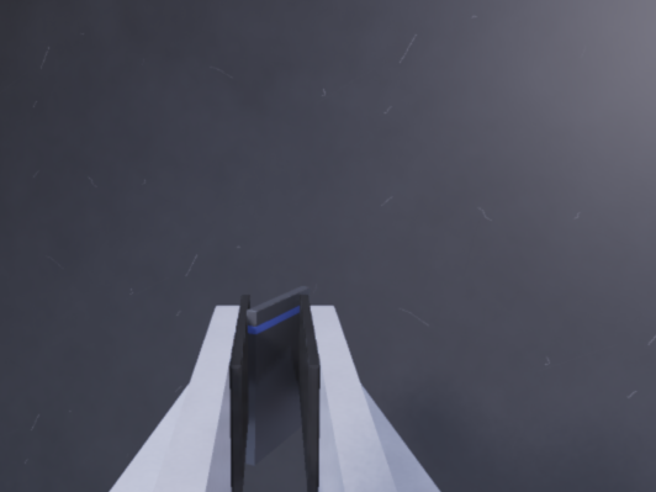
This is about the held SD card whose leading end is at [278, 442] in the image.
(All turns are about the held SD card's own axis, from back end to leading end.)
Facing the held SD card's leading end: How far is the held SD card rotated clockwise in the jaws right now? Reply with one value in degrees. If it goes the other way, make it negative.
-28
